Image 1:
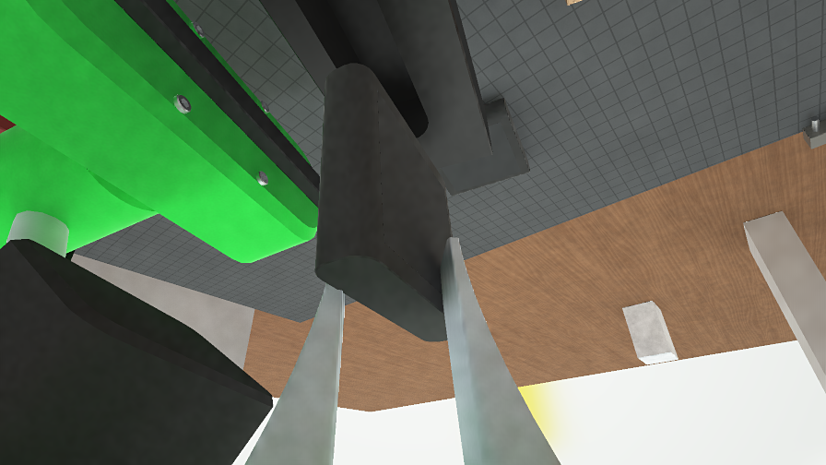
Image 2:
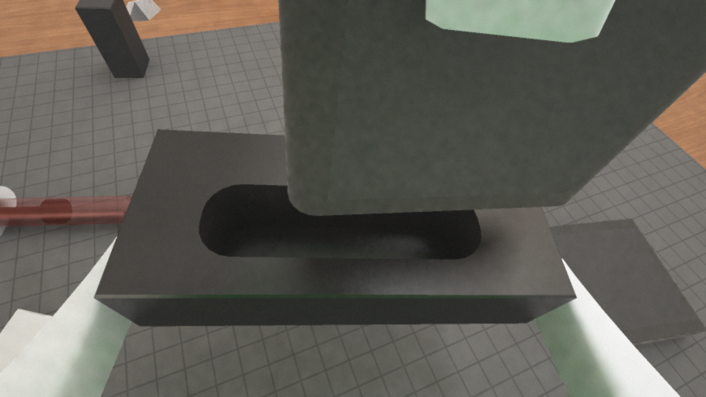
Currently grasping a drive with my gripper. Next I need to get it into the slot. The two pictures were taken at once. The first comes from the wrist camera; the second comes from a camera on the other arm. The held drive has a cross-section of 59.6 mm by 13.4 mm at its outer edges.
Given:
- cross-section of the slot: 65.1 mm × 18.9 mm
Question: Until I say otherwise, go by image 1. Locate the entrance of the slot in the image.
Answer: (369, 65)
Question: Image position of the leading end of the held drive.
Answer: (394, 142)
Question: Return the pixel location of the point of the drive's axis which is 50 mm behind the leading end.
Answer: (405, 296)
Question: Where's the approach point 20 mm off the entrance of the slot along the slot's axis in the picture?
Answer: (367, 114)
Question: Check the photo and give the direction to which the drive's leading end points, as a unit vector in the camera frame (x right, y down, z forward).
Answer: [-0.08, -0.85, 0.52]
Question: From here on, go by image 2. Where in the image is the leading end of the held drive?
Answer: (435, 184)
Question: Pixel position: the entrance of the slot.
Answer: (345, 220)
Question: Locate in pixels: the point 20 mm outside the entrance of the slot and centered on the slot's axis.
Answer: (354, 166)
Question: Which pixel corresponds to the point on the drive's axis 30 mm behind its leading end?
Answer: (504, 47)
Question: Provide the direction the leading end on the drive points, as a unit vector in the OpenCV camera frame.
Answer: [-0.12, 0.59, 0.80]
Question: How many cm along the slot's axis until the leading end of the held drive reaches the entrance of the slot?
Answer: 1.47 cm
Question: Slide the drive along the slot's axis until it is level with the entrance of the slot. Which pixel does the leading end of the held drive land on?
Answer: (417, 220)
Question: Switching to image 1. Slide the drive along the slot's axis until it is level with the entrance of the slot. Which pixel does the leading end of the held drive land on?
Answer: (394, 108)
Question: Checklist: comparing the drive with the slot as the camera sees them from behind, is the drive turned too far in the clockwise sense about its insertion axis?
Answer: No
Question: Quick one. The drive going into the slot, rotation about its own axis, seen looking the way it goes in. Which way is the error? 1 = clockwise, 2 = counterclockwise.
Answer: 2
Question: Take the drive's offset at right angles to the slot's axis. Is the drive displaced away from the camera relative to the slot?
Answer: Yes
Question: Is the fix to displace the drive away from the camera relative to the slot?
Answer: No
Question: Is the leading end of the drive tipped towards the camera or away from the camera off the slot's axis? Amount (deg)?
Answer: 0 degrees
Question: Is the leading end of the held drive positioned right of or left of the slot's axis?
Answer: right
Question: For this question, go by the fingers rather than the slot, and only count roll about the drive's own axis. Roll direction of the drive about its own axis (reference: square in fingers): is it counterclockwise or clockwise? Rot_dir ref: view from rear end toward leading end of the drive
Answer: counterclockwise
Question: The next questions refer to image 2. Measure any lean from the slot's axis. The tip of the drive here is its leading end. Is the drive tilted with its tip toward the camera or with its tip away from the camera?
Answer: It's tilted 3° with its tip toward the camera.
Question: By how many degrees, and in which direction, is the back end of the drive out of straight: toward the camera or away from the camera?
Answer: 3°, away from the camera
